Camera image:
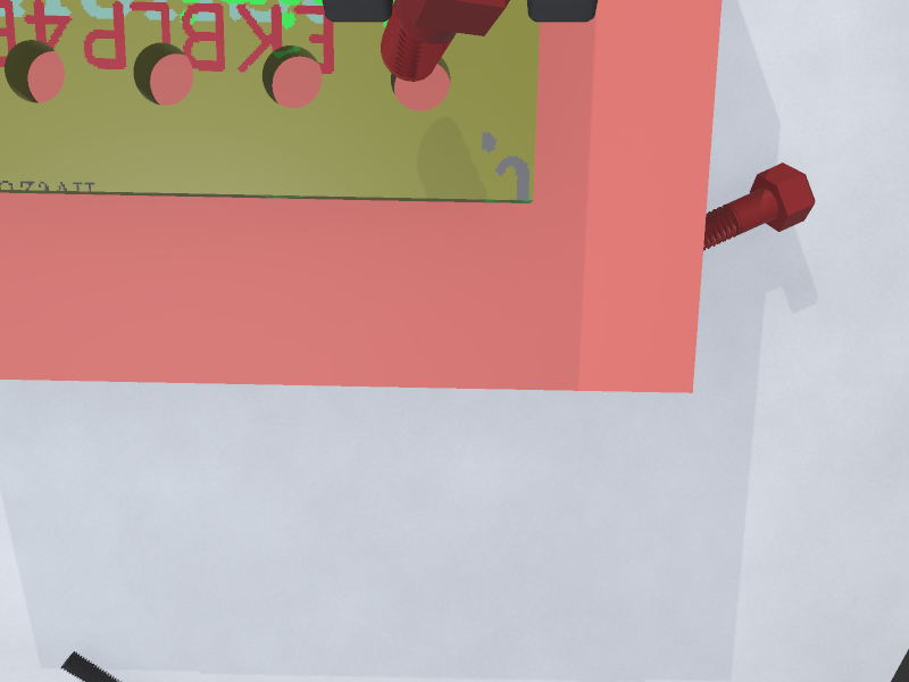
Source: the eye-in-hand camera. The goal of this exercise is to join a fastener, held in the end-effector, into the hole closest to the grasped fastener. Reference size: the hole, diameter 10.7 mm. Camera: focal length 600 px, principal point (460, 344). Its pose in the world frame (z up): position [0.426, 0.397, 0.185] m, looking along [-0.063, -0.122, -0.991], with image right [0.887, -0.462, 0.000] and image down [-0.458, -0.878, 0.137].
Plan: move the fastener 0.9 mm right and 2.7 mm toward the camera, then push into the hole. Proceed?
Not yet. Swing the fastener's top 16° left, pivoting on its bottom. Then make that move, and slide it straight in.

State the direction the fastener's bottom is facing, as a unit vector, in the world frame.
[-0.26, 0.08, -0.96]

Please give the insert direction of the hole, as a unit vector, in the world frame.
[0.00, 0.00, -1.00]

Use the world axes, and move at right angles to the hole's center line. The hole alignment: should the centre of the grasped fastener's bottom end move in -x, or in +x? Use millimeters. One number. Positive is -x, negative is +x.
-0.2

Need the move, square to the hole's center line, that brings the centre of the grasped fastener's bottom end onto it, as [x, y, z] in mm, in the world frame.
[0.2, -2.8, 0.0]

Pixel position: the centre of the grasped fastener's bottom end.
(408, 52)

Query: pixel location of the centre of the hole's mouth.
(420, 79)

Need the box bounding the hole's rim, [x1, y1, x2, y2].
[391, 48, 450, 110]

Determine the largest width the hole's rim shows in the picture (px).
63 px

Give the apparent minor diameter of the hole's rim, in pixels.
59 px

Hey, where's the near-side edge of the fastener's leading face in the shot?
(415, 81)

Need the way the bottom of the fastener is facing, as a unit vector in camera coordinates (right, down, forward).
[-0.27, -0.08, 0.96]

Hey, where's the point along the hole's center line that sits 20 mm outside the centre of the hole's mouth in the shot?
(411, 38)

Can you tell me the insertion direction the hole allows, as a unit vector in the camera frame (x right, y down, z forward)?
[0.00, -0.14, 0.99]

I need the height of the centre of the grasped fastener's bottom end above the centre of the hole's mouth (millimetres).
7.0 mm

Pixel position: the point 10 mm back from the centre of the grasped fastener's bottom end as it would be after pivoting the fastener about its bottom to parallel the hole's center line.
(403, 29)

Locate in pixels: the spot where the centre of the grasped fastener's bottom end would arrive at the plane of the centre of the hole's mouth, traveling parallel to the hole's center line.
(412, 65)
